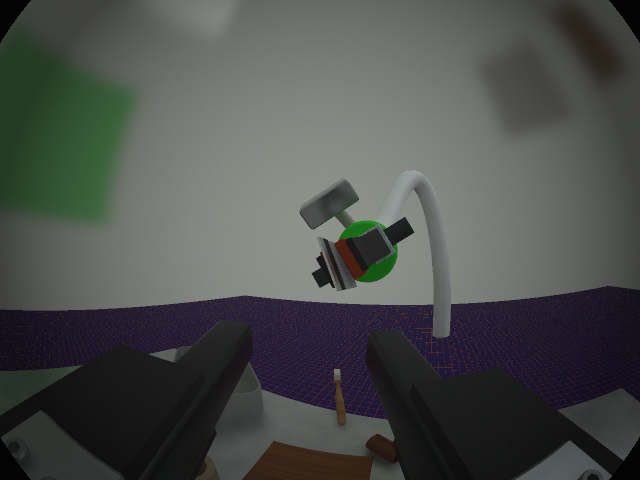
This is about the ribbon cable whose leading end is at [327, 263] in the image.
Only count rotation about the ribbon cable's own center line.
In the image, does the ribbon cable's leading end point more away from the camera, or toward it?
toward

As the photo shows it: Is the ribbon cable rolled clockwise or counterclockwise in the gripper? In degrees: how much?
clockwise, 7.0 degrees

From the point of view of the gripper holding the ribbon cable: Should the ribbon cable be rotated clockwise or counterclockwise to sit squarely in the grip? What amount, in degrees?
clockwise, 7.0 degrees

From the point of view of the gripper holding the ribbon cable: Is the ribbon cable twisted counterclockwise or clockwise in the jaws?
counterclockwise
